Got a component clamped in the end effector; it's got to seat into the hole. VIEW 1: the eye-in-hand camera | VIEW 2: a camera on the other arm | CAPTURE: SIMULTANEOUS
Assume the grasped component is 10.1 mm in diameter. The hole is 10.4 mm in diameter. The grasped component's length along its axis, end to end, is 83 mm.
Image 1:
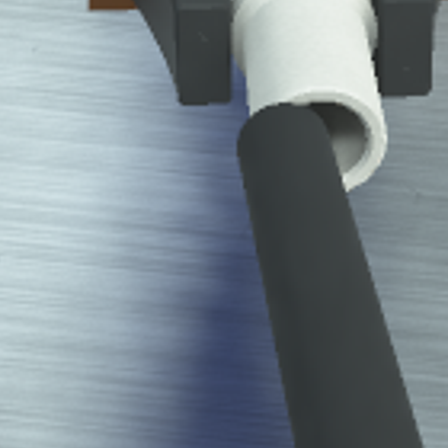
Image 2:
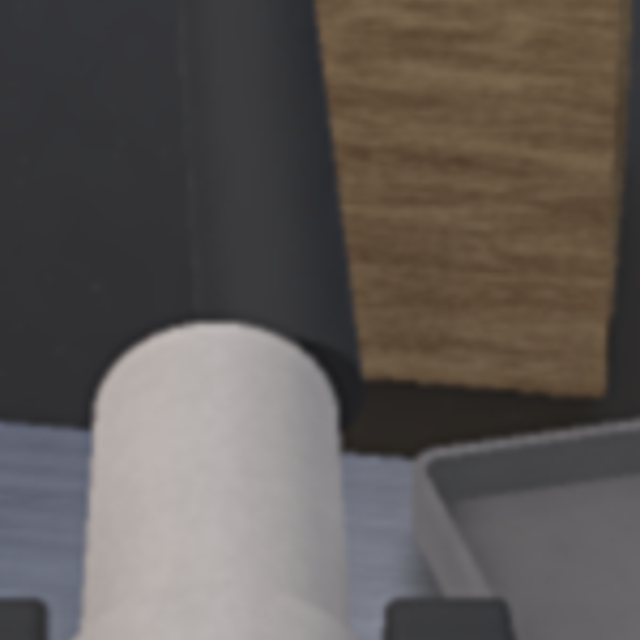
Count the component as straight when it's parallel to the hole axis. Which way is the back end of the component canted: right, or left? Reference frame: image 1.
It's canted right.
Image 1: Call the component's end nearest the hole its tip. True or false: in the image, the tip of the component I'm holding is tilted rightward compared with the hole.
False
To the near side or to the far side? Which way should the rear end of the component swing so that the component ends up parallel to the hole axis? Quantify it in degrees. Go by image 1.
Far side, 7°
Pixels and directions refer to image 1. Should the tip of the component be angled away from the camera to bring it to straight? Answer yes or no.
no
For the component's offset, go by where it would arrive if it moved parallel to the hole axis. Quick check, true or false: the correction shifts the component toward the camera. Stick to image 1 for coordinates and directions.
False
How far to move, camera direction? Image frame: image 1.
1.2 mm away from the camera.
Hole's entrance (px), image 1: x=320, y=144
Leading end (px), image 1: x=283, y=144
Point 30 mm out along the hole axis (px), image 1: x=346, y=322
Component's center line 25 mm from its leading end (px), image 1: x=312, y=261
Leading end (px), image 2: x=283, y=397
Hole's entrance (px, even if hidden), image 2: x=216, y=415
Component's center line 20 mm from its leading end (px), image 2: x=262, y=173
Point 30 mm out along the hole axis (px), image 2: x=216, y=136
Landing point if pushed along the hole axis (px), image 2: x=283, y=406
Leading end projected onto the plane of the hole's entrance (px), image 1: x=282, y=140
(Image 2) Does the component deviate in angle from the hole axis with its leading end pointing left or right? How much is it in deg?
Right, 3°
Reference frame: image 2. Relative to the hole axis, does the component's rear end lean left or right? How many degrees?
Left, 3°
